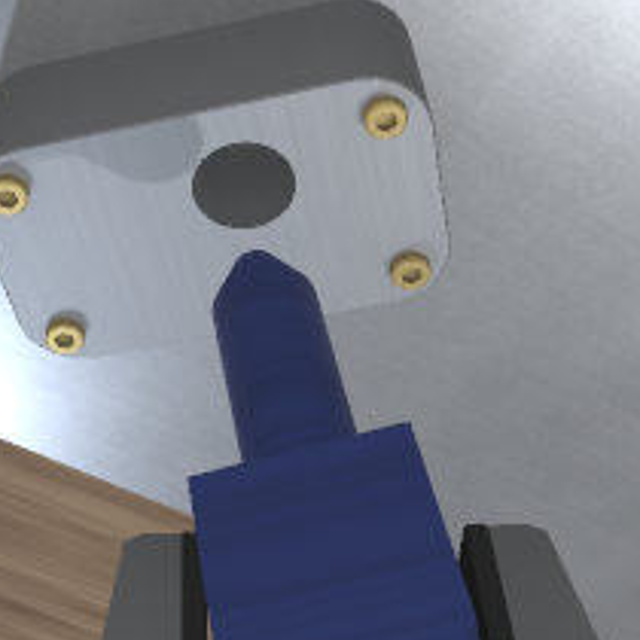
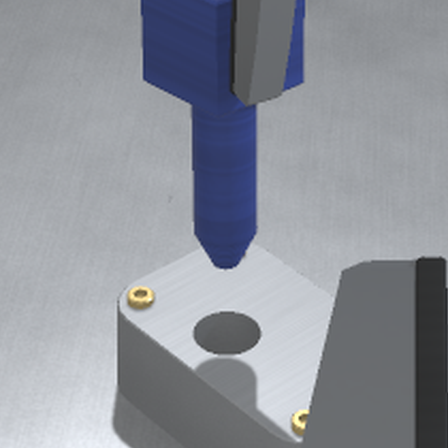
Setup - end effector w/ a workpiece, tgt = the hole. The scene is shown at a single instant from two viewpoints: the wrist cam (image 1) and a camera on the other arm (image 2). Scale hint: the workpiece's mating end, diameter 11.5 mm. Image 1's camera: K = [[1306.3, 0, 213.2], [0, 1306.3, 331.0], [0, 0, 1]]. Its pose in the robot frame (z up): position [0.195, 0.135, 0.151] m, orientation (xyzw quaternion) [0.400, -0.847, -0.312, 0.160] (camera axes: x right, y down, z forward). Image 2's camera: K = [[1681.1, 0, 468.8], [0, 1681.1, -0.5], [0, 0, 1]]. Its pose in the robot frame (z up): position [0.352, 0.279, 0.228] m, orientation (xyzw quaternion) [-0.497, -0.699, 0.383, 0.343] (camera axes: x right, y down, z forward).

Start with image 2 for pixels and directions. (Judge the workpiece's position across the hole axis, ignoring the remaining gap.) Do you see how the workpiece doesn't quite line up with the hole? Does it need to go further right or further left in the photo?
It needs to go further right.
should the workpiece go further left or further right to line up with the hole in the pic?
further right
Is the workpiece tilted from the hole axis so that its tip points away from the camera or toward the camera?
Toward
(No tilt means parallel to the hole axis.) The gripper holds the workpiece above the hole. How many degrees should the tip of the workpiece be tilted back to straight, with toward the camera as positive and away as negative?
-6°
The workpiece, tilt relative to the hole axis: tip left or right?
Right
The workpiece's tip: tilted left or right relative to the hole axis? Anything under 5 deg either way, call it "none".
none
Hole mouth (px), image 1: [243, 186]
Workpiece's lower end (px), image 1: [255, 266]
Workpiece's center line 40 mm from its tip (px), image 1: [323, 547]
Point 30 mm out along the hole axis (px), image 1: [255, 351]
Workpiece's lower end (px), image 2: [226, 262]
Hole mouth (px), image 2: [227, 333]
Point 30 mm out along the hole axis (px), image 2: [232, 202]
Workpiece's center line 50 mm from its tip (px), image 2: [223, 11]
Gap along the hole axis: 16.3 mm
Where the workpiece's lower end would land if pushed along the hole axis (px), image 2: [223, 331]
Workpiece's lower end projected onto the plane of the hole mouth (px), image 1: [248, 183]
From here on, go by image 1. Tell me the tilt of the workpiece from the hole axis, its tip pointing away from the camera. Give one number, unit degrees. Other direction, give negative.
-1
